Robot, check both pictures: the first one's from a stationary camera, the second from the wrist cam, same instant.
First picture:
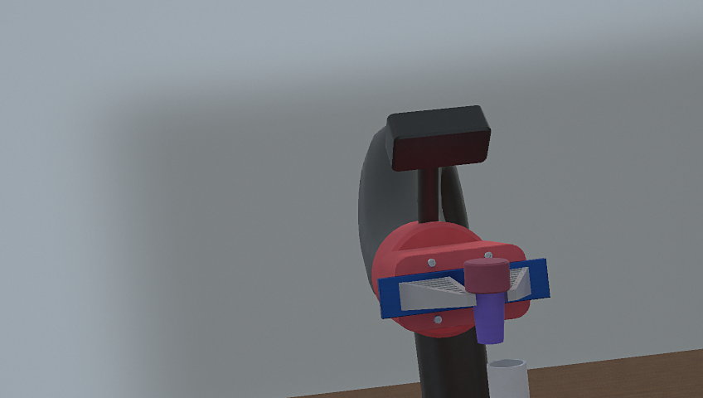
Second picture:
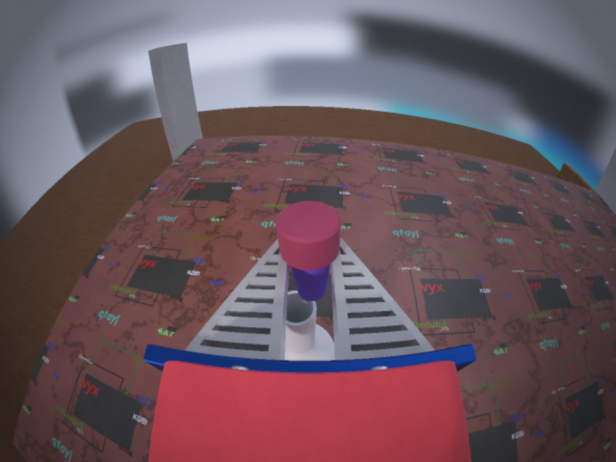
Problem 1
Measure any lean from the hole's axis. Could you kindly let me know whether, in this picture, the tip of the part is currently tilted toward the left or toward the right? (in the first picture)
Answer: The tip is tilted toward the left.
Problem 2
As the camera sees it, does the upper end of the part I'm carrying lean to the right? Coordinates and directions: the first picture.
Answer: Yes
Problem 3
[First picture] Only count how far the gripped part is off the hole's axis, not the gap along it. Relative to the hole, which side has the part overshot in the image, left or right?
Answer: Left
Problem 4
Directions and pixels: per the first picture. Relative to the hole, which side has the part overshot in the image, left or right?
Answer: Left
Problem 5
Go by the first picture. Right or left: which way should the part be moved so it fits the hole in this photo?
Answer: right
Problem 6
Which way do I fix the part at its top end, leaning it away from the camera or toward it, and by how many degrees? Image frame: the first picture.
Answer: Away from the camera, 2°
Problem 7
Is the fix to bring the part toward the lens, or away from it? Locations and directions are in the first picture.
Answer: Away from the lens, 4.5 mm.
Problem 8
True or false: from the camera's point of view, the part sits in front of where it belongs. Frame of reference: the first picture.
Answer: True
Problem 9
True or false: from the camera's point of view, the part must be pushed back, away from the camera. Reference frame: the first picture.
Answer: True
